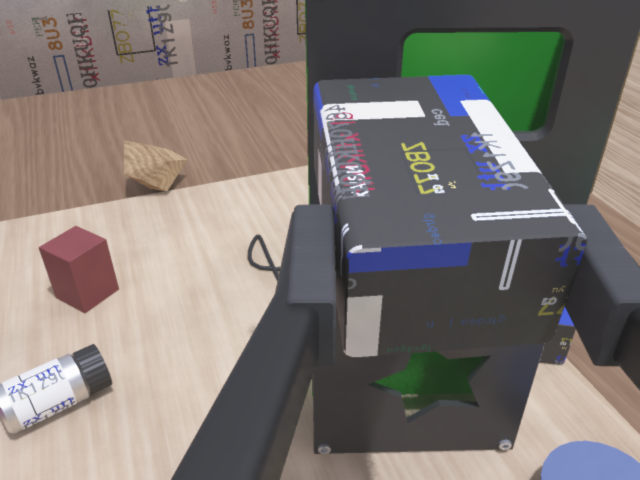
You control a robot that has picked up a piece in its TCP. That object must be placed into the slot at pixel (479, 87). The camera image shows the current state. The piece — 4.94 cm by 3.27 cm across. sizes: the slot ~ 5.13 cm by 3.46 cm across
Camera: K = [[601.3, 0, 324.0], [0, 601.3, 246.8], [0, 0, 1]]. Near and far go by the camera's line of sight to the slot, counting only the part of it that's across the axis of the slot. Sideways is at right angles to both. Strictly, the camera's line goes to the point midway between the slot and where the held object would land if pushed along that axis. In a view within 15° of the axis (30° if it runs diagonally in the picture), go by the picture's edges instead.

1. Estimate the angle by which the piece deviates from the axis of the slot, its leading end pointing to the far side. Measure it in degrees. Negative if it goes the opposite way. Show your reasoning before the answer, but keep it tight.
If it were straight, the piece would be seen about 26° from end-on
It's seen about 30° from end-on
Its back end leans 30 - 26 = 4° to the far side, so its leading end points to the near side
=> -4
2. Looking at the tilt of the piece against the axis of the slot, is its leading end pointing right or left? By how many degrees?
Left, 2°
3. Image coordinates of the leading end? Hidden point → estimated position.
(391, 126)
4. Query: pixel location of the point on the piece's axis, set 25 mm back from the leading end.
(407, 167)
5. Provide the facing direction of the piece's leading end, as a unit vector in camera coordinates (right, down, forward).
[-0.10, -0.62, 0.78]
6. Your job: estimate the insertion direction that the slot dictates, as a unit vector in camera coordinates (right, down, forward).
[-0.03, -0.59, 0.81]
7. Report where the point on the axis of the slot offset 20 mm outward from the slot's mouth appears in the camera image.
(494, 112)
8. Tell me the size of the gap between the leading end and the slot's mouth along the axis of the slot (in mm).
12.6 mm
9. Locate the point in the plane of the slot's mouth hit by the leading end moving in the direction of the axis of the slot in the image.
(387, 110)
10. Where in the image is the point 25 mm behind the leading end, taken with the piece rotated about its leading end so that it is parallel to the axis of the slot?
(401, 163)
